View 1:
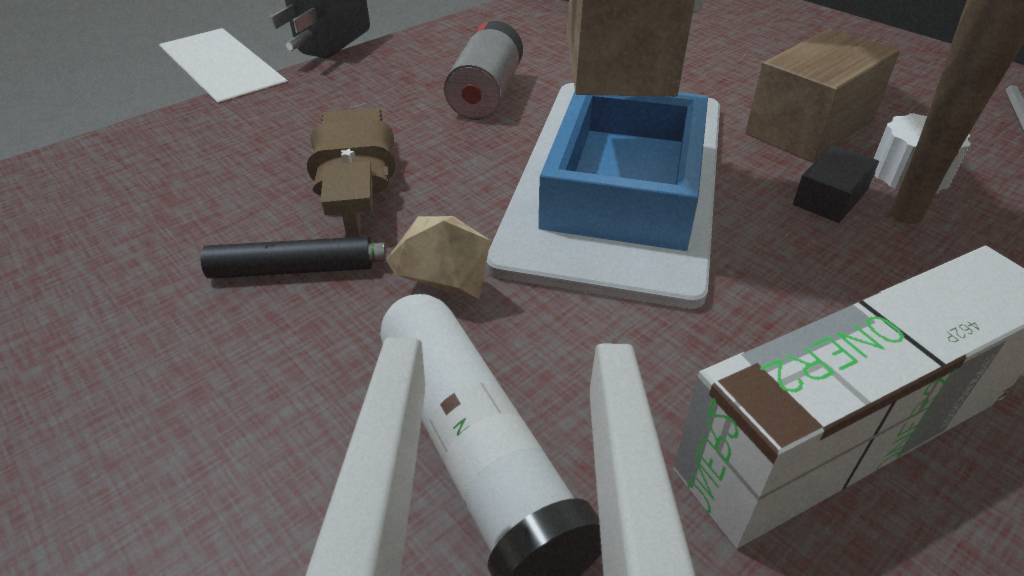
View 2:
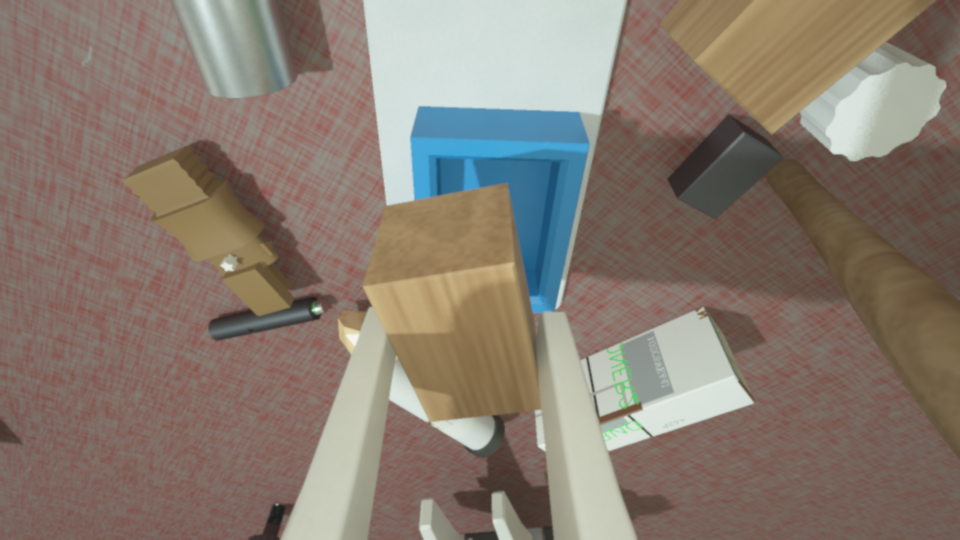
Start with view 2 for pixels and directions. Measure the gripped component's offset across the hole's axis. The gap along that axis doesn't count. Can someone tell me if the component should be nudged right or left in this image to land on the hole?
It should be nudged right.

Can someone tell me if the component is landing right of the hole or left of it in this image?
It's landing left of it.

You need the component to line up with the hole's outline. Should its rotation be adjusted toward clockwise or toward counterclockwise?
It should be adjusted toward clockwise.

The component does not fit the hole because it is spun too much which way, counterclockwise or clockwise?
counterclockwise

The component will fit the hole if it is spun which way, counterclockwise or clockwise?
clockwise

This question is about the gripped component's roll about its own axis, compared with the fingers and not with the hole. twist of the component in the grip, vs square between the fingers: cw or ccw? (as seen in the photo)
ccw

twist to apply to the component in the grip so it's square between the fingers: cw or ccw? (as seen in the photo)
cw

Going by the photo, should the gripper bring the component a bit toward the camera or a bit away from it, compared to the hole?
A bit away from the camera, 6.1 mm.

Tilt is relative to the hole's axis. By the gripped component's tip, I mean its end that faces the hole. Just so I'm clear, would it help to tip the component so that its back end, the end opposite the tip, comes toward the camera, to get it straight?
No

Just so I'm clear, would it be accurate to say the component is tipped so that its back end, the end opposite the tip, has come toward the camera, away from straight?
Yes

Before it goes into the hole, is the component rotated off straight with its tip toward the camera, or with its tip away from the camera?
It's rotated with its tip away from the camera.
